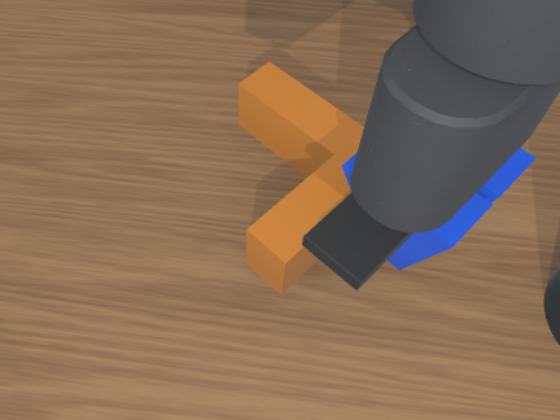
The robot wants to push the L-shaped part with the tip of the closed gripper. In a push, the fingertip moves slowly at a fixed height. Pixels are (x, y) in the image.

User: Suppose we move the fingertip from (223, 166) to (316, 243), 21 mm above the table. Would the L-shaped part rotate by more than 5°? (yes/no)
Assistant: yes
